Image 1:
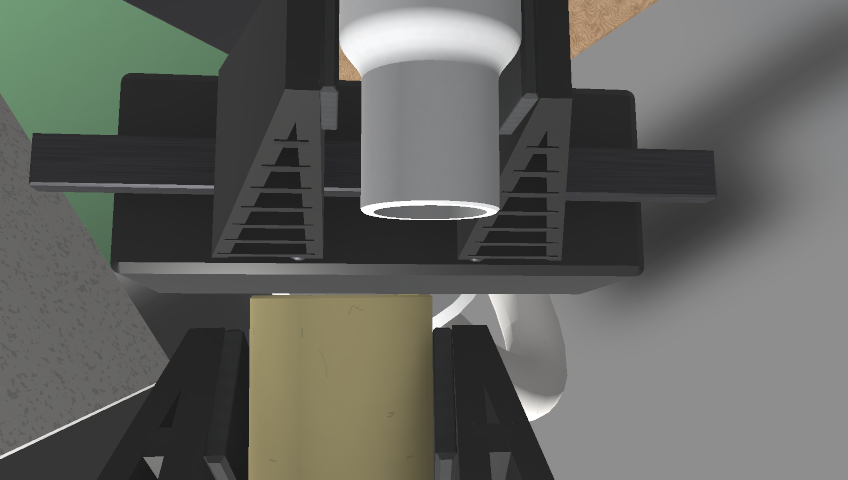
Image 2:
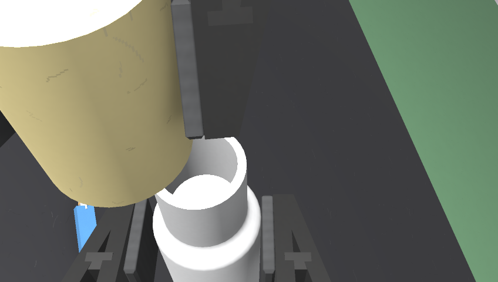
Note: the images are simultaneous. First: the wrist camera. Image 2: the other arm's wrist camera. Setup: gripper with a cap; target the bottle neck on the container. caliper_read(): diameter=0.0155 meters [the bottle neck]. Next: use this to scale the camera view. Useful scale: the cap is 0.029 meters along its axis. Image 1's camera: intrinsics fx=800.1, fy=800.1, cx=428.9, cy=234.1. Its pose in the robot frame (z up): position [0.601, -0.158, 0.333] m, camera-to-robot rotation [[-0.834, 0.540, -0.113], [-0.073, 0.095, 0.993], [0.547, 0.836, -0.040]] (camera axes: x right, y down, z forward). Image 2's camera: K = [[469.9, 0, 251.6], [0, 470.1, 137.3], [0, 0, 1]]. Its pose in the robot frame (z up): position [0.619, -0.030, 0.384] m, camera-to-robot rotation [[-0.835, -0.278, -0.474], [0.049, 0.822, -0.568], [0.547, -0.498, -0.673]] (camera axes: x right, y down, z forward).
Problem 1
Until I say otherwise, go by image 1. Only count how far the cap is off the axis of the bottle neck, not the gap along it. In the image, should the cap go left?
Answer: No
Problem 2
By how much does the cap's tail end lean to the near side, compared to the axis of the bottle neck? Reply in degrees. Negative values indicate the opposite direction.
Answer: -1.3
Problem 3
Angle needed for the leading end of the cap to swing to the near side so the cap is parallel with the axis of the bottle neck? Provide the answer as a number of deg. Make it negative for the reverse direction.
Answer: -1.3
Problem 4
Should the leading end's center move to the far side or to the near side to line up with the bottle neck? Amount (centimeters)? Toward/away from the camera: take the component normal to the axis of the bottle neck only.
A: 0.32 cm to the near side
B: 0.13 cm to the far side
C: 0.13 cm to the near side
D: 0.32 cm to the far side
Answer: C
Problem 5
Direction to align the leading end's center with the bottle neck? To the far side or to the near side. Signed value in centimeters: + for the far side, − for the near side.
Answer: -0.13
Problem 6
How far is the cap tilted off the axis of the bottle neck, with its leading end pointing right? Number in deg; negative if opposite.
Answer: -0.5
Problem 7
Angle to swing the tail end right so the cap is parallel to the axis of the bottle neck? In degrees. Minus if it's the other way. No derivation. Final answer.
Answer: -0.5
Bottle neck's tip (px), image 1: (430, 212)
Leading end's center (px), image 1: (342, 294)
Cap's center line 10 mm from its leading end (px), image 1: (342, 385)
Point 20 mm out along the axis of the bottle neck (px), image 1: (430, 393)
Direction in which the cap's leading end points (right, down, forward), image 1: [-0.01, -1.00, 0.07]
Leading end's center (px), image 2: (120, 141)
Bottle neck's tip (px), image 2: (197, 163)
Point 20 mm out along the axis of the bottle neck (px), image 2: (181, 78)
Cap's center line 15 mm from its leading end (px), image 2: (90, 68)
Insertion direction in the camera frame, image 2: [0.00, 0.57, 0.82]
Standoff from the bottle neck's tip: 0.92 cm
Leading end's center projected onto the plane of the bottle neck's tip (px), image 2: (133, 174)
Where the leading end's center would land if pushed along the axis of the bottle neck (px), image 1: (343, 213)
